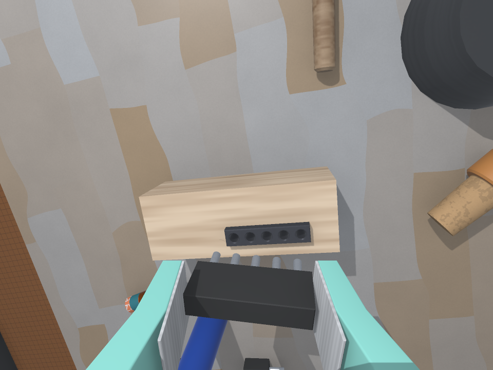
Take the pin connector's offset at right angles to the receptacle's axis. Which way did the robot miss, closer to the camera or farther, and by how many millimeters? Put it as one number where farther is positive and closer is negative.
-1.0 mm

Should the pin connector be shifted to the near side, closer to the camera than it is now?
No

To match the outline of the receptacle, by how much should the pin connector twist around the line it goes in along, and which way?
Anticlockwise, 9°.

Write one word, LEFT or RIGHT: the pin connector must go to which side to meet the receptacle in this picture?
RIGHT

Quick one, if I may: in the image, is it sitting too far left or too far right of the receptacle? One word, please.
left

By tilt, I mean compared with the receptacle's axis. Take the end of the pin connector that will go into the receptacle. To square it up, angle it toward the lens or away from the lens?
Away from the lens

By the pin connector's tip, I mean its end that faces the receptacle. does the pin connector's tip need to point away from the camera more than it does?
yes

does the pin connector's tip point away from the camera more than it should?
no
